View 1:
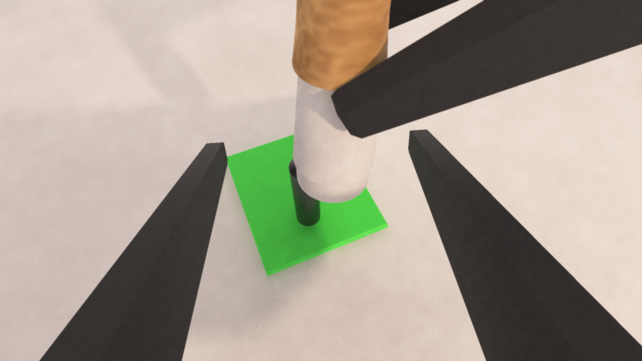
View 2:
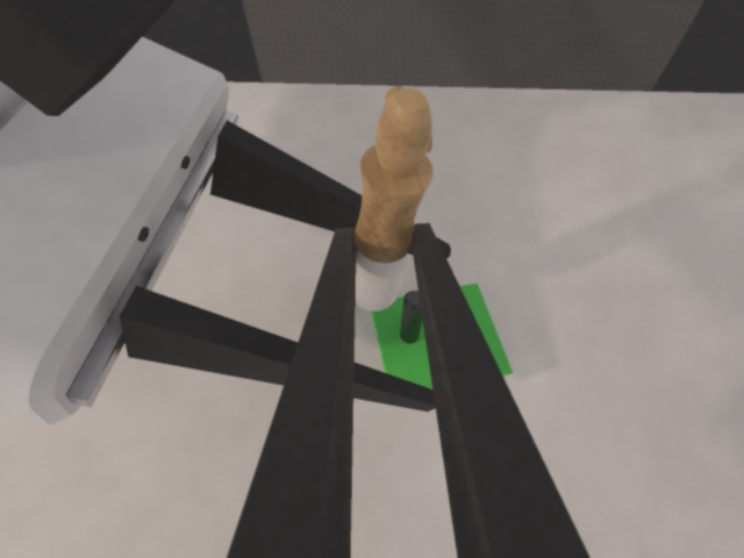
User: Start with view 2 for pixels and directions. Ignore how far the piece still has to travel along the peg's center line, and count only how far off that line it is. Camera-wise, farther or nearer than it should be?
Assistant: Nearer
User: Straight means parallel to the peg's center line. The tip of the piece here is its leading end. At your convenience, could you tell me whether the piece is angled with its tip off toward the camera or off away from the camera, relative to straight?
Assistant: Away
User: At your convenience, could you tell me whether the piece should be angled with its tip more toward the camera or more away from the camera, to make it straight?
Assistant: Toward
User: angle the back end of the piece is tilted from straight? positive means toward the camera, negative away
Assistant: +3°
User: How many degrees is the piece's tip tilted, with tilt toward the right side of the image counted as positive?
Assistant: -6°
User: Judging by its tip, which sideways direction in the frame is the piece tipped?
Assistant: Left
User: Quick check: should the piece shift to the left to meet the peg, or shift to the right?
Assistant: It should shift to the right.
